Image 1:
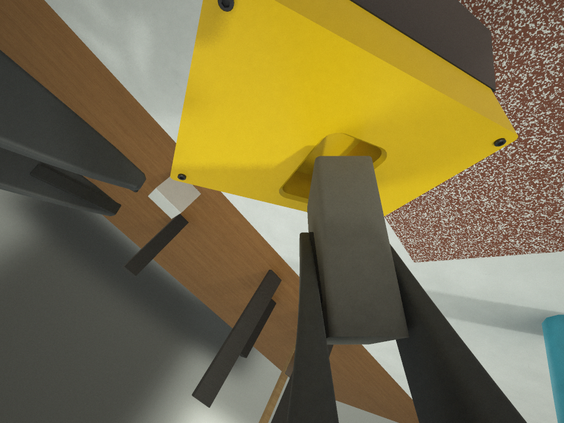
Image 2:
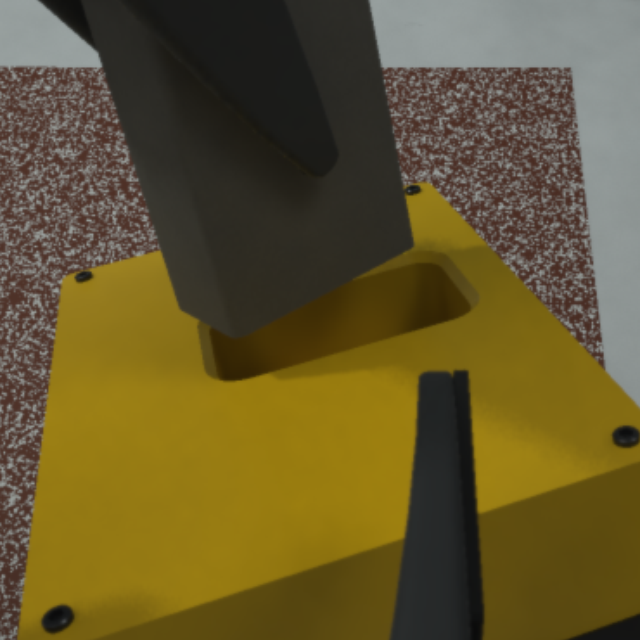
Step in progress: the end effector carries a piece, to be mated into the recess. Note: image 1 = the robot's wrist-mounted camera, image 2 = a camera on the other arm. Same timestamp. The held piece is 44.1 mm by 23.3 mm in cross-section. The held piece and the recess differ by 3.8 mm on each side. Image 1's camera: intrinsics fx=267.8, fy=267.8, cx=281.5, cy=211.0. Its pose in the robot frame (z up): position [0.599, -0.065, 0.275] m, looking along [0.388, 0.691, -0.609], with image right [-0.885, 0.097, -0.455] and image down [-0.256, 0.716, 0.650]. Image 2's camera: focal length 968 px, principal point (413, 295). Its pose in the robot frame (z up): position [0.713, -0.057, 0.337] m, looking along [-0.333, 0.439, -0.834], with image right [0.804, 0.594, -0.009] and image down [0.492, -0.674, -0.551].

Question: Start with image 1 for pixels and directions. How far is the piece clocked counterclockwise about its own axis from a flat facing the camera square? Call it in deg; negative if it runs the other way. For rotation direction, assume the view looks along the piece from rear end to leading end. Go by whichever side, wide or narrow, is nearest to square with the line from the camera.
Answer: -13
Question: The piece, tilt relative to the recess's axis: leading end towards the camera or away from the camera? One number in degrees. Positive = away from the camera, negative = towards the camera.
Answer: 0
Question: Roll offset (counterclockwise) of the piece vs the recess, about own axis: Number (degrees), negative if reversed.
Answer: 26
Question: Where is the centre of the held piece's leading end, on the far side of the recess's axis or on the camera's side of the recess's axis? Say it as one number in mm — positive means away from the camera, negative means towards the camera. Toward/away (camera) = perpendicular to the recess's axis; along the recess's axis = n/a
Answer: -4.5
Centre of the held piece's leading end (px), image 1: (335, 186)
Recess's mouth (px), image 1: (327, 176)
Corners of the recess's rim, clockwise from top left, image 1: (331, 132), (388, 154), (324, 206), (278, 194)
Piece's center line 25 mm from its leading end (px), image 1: (340, 235)
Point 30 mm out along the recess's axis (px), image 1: (333, 229)
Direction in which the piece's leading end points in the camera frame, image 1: [0.00, -0.87, 0.49]
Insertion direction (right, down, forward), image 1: [0.00, -0.87, 0.49]
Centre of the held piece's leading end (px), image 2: (299, 275)
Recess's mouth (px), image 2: (334, 310)
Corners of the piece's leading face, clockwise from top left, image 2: (174, 306), (349, 222), (419, 244), (236, 340)
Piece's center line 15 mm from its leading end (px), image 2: (281, 205)
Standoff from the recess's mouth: 9.9 mm
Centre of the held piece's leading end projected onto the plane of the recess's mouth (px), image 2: (309, 318)
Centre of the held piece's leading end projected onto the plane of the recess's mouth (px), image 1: (333, 170)
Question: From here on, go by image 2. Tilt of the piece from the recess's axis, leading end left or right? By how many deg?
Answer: 0°
